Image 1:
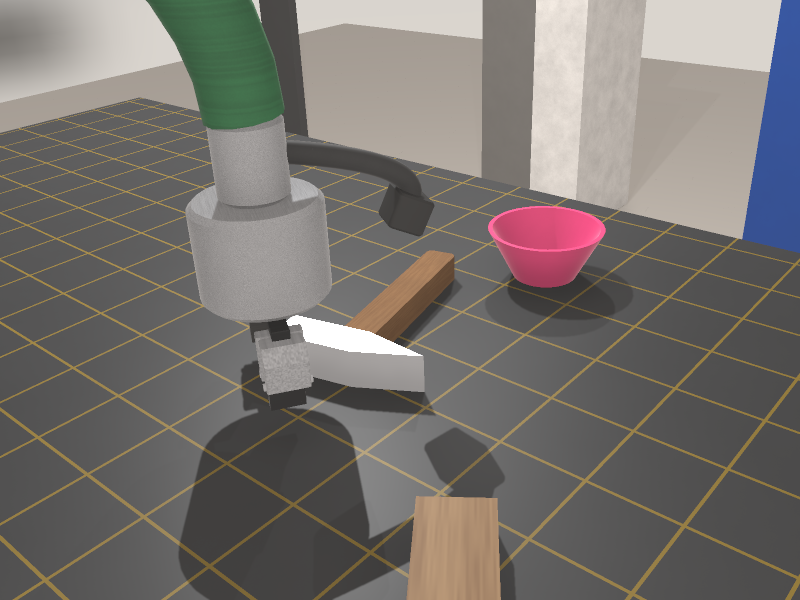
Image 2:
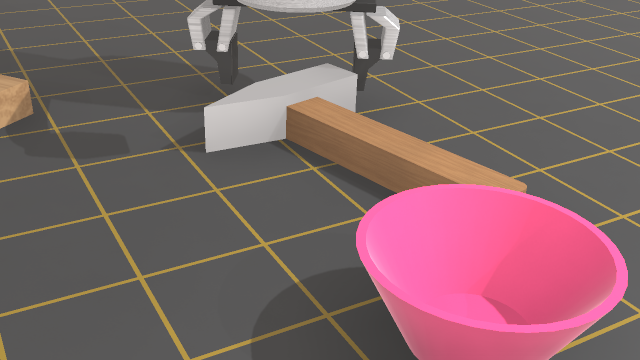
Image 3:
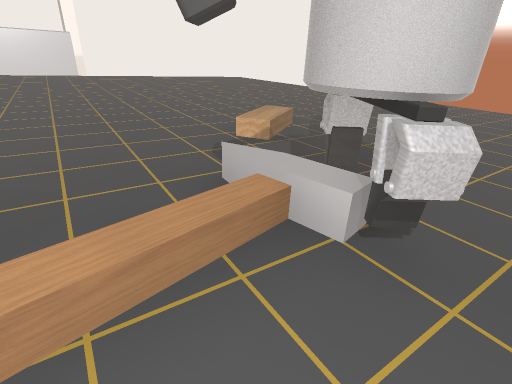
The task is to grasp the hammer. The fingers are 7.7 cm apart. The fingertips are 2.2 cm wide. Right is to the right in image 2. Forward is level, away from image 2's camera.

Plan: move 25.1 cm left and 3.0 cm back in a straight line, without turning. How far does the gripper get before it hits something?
About 0.6 cm
